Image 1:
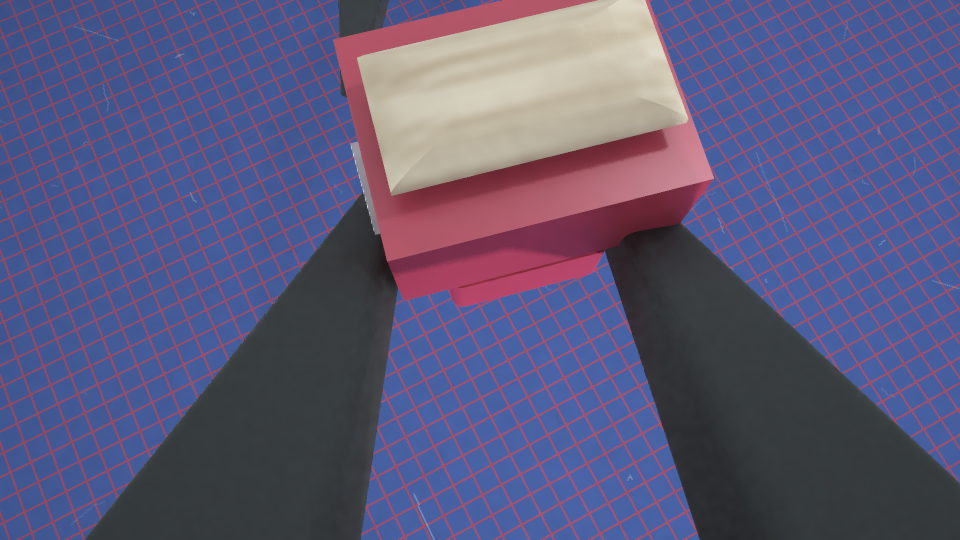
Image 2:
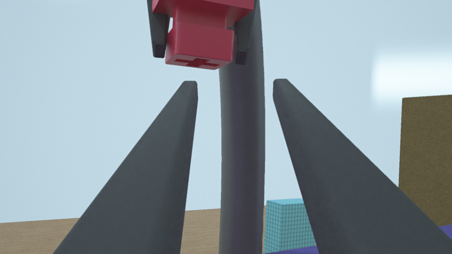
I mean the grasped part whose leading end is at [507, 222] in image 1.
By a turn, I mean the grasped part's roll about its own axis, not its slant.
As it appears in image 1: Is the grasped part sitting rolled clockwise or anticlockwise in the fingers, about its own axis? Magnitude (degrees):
Anticlockwise, 13°

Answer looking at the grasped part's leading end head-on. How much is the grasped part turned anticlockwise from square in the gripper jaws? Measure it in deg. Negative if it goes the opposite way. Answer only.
-13

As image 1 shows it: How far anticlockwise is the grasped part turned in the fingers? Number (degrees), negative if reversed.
+13

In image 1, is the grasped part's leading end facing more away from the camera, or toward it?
Away
